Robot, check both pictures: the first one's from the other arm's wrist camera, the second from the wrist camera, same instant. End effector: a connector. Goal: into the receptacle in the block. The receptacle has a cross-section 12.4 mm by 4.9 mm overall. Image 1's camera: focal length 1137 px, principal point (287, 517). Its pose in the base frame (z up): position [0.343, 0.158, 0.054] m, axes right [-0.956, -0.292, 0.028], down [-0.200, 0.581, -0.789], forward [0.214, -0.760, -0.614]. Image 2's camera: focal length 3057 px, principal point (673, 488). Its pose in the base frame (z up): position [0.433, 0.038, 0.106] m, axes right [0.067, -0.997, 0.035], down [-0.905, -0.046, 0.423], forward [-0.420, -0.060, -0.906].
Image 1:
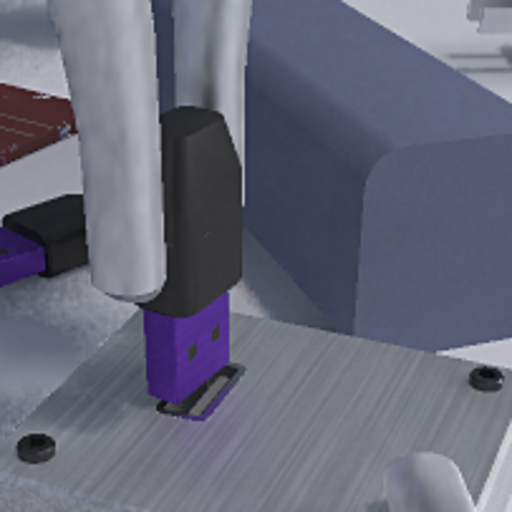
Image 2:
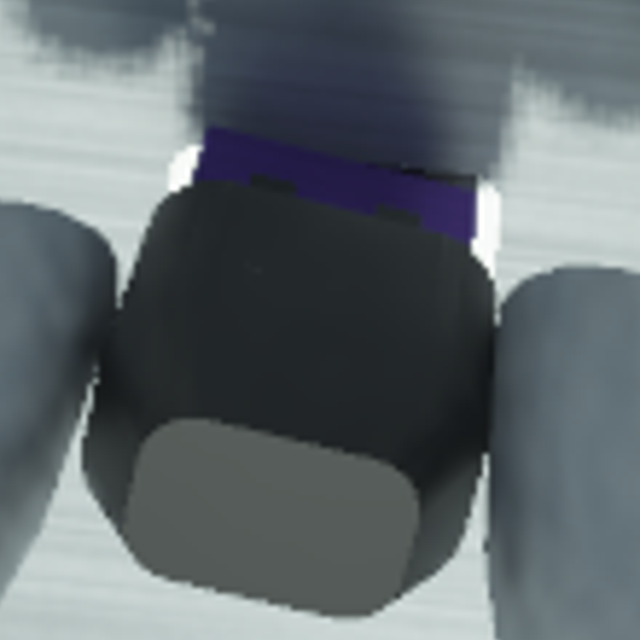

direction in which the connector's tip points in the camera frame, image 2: [-0.04, -0.42, 0.91]

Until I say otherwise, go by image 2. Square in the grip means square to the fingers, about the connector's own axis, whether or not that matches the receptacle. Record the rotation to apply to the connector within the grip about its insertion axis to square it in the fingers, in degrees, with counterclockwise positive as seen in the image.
+8°
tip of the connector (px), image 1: (189, 378)
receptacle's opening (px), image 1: (202, 388)
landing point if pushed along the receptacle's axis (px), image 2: (334, 196)
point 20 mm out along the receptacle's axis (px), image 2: (297, 417)
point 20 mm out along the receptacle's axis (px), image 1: (199, 236)
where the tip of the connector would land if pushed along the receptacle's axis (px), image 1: (189, 385)
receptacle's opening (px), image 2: (332, 233)

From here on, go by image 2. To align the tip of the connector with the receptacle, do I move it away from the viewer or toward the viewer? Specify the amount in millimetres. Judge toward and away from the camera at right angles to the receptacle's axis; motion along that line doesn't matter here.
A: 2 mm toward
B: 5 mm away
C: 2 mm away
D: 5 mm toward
C

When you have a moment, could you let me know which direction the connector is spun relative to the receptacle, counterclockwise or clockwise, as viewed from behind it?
Clockwise

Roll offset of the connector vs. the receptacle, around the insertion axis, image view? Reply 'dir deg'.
cw 8
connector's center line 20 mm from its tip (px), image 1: (184, 225)
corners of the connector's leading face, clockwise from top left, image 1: (146, 395), (199, 353), (230, 362), (178, 406)
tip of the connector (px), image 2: (332, 204)
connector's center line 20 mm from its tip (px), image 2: (297, 385)
